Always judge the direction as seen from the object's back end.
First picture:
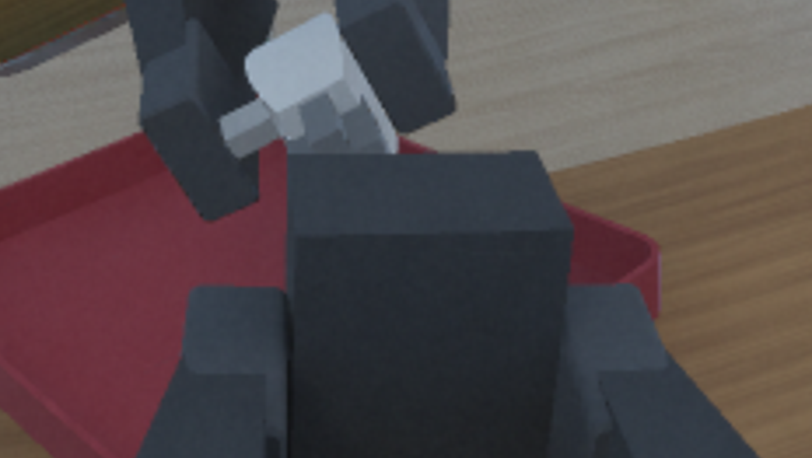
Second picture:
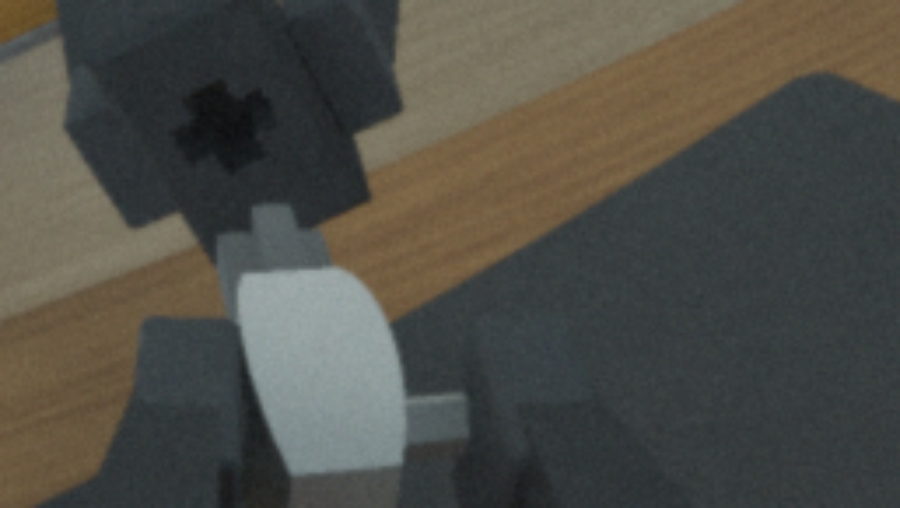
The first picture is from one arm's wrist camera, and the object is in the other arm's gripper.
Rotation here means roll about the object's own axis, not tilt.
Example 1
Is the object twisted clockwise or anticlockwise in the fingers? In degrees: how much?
0°
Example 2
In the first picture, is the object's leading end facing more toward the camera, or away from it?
Toward
